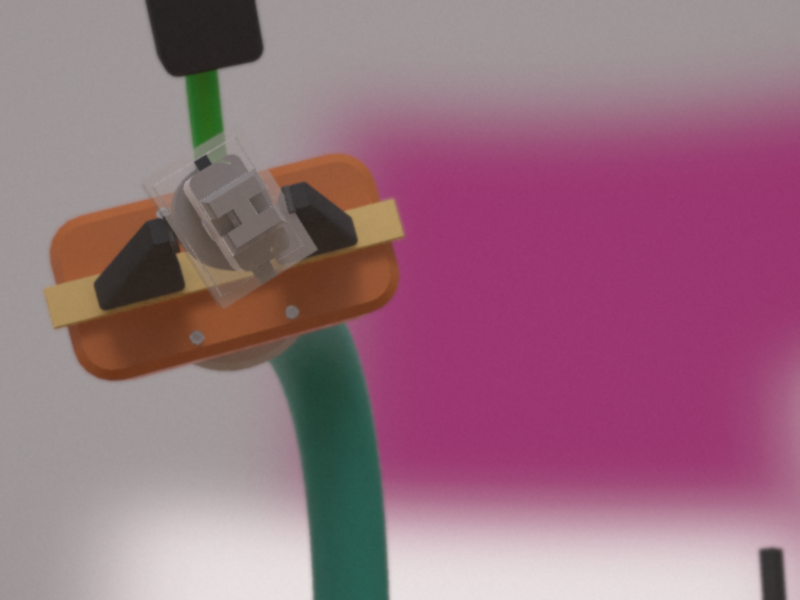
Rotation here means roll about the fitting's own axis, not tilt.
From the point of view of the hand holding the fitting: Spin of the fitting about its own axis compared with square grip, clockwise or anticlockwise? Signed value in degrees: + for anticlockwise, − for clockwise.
-17
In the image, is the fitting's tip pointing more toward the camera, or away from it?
toward
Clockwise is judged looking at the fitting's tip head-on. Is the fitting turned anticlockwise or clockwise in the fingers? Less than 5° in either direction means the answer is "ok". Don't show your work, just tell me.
anticlockwise
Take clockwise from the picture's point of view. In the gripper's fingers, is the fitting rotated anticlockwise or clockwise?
anticlockwise
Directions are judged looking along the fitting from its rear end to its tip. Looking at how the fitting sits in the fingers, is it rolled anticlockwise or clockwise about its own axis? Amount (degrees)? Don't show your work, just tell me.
17° clockwise
